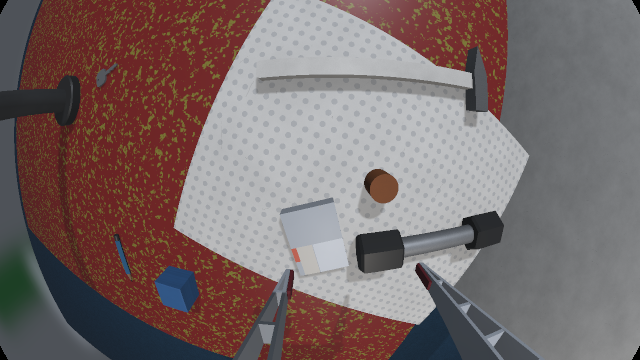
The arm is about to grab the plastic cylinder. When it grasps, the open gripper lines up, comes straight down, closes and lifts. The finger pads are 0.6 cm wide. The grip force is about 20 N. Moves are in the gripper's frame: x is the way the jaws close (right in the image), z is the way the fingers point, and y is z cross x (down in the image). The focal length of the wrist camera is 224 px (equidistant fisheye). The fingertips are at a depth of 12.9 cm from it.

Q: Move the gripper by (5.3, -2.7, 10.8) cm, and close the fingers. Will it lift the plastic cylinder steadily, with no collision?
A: Yes

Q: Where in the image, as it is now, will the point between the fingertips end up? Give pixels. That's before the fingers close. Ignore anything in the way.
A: (390, 184)

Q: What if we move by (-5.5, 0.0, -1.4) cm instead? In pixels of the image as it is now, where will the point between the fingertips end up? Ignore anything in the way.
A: (264, 286)

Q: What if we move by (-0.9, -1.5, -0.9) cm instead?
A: (346, 260)
